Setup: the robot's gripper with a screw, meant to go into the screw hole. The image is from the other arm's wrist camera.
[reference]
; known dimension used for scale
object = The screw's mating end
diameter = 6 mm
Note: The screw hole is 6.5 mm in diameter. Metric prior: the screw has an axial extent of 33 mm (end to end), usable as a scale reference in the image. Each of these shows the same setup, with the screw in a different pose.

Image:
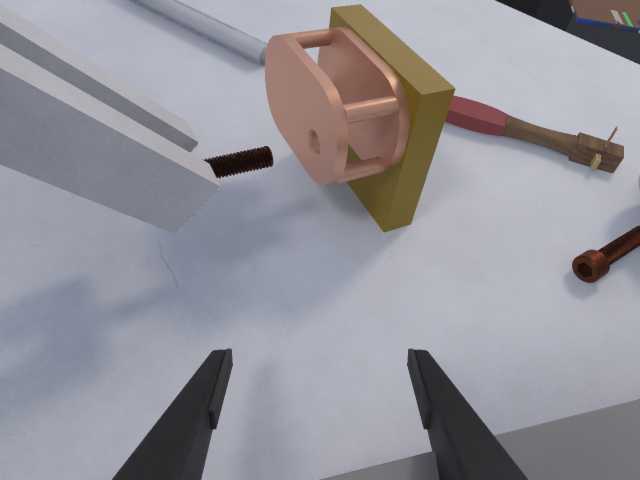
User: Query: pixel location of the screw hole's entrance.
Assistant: (314, 143)
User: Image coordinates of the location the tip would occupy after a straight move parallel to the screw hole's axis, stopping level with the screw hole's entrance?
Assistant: (316, 146)
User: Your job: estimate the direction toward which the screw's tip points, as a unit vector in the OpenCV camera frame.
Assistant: [0.90, -0.26, 0.36]

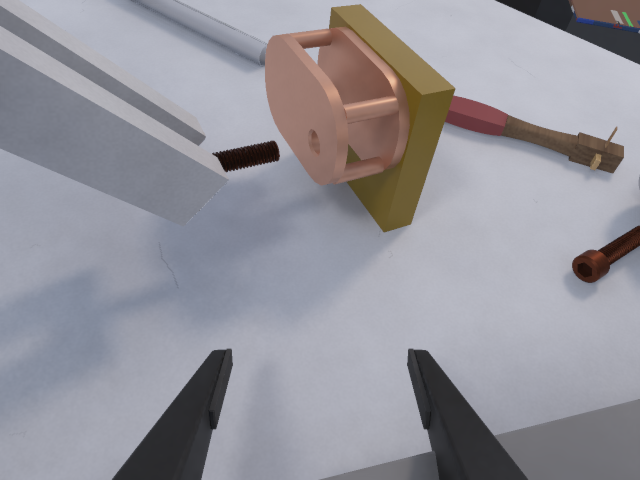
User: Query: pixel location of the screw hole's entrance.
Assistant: (314, 143)
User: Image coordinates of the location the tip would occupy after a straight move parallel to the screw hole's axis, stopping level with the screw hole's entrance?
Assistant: (313, 142)
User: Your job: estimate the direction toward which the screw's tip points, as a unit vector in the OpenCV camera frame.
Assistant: [0.90, -0.26, 0.35]

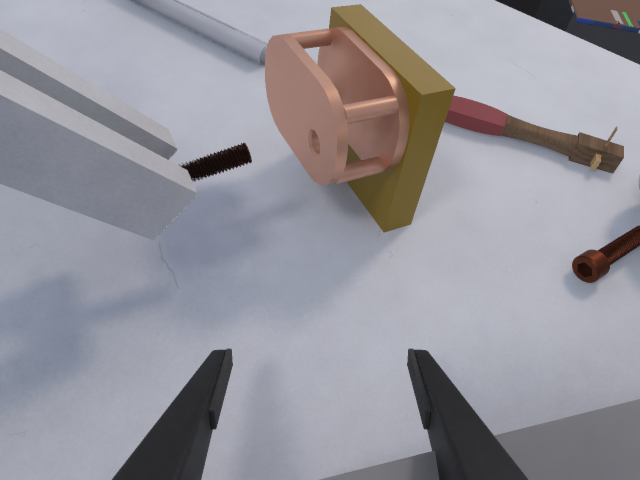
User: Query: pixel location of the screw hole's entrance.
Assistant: (314, 143)
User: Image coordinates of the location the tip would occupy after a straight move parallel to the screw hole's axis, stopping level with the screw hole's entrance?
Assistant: (314, 138)
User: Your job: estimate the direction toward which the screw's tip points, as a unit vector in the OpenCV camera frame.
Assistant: [0.90, -0.36, 0.24]

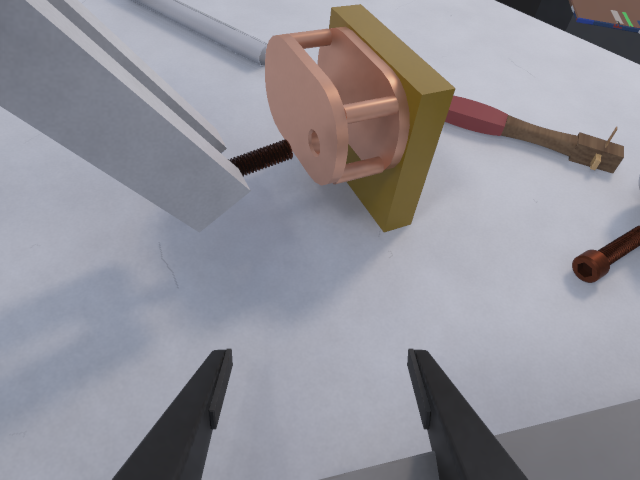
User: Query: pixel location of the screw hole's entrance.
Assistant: (314, 143)
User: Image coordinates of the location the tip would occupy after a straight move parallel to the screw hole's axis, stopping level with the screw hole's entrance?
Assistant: (314, 143)
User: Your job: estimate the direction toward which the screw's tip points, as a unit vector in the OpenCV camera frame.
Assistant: [0.89, -0.37, 0.28]

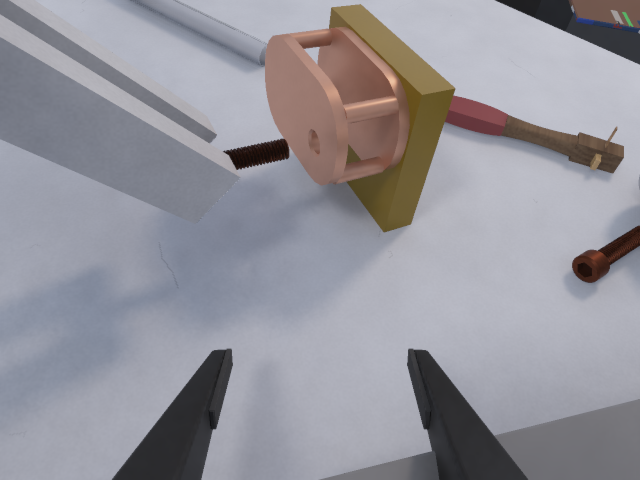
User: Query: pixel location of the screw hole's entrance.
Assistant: (314, 143)
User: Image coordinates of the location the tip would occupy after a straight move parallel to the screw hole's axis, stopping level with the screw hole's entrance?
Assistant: (313, 142)
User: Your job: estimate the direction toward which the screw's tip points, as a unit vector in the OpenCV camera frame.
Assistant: [0.90, -0.26, 0.36]

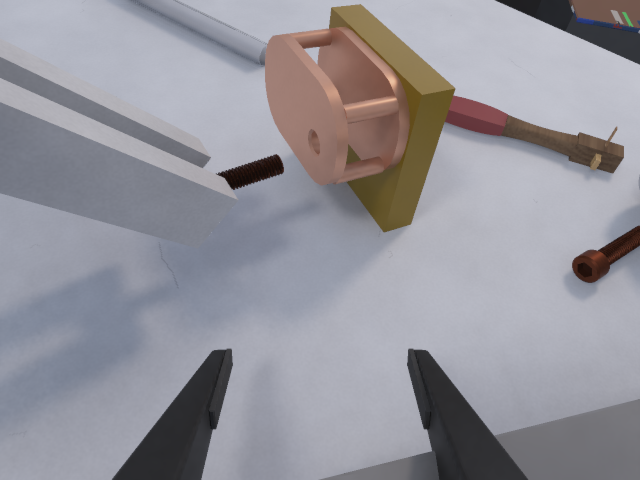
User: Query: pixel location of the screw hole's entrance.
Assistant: (314, 143)
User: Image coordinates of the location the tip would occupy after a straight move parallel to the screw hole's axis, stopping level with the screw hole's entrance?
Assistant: (314, 156)
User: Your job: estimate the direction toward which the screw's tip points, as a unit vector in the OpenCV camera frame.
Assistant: [0.87, -0.35, 0.35]

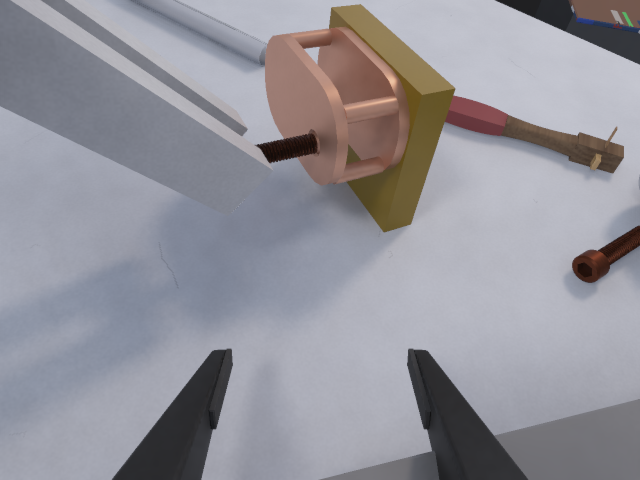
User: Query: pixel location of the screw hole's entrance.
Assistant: (314, 143)
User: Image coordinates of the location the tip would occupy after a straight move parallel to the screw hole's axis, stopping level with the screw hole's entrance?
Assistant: (314, 143)
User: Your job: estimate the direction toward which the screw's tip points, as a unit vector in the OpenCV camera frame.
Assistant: [0.90, -0.26, 0.36]

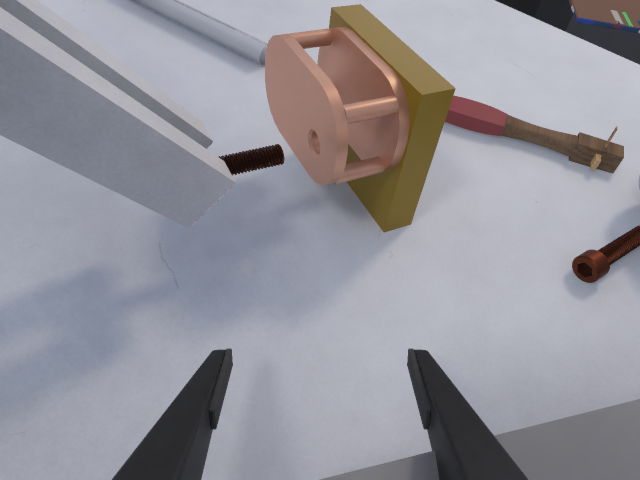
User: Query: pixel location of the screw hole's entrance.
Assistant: (314, 143)
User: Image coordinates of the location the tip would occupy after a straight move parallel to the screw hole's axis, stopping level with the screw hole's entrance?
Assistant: (313, 147)
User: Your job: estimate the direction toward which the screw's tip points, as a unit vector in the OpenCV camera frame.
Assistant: [0.90, -0.26, 0.36]
